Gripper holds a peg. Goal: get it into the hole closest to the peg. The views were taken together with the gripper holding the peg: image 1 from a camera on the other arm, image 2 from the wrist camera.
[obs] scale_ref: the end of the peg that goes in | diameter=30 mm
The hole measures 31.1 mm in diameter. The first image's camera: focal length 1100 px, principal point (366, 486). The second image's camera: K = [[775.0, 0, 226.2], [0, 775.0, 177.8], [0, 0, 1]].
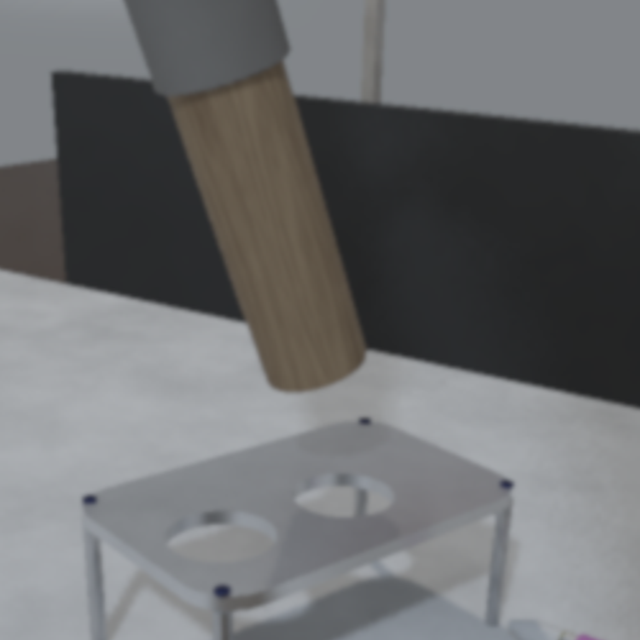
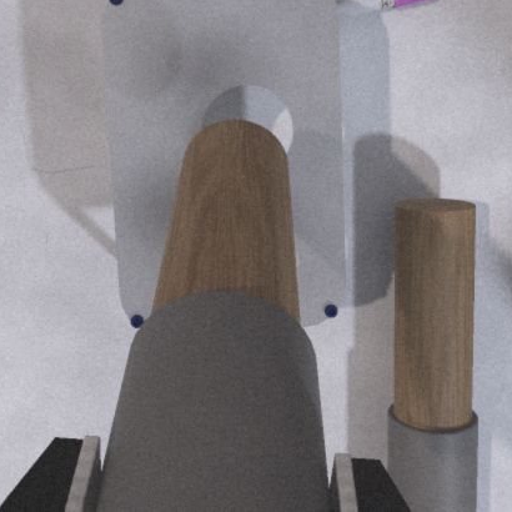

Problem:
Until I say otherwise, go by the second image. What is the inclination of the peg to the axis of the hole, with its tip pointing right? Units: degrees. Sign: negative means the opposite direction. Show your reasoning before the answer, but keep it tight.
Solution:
Tip at (235, 168)
50 mm back along its center line: (229, 265)
If it were straight, that would be at (243, 196)
The difference has a component of 14.0 px left
At about 4.51 px/mm, that's 14.0 / 4.51 = 3.1 mm
Its tail end leans asin(3.1 / 50) = 4° that way, so its tip points right
Answer: 4
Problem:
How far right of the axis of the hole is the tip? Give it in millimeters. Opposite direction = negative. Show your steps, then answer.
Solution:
Tip at (235, 168), hole at (247, 131)
Gap along the axis ≈ 40.9 mm
Pushed straight in, it lands at (231, 153)
Its miss has a component of 16.7 px left
Scale that way ≈ 2.99 px/mm
Offset = 16.7 / 2.99 = 5.6 mm
Answer: -5.6
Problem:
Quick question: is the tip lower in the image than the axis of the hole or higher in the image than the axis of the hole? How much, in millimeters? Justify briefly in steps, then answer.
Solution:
Tip at (235, 168), hole at (247, 131)
Gap along the axis ≈ 40.9 mm
Pushed straight in, it lands at (231, 153)
Its miss has a component of 22.0 px down in the image
Scale that way ≈ 2.98 px/mm
Offset = 22.0 / 2.98 = 7.4 mm
Answer: Lower, 7.4 mm
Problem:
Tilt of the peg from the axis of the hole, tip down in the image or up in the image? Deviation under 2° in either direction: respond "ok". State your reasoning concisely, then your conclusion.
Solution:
Tip at (235, 168)
50 mm back along its center line: (229, 265)
If it were straight, that would be at (243, 196)
The difference has a component of 71.7 px down in the image
At about 4.43 px/mm, that's 71.7 / 4.43 = 16.2 mm
Its tail end leans asin(16.2 / 50) = 19° that way, so its tip points up in the image
Answer: Up
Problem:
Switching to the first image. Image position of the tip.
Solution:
(316, 365)
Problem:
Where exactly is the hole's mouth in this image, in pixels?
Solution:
(343, 494)
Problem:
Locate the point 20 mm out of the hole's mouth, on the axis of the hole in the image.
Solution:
(345, 433)
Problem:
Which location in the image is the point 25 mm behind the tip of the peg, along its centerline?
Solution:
(291, 286)
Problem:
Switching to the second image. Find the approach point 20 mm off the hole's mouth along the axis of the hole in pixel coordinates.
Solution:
(251, 136)
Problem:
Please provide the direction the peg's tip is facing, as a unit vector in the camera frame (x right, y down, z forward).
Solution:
[0.04, -0.45, 0.89]
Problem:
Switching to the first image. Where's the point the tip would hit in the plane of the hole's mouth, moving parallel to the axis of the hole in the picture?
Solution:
(312, 493)
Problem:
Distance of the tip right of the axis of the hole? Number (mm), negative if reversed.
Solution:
-9.2
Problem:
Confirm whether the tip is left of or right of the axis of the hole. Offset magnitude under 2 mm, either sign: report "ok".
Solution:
Left
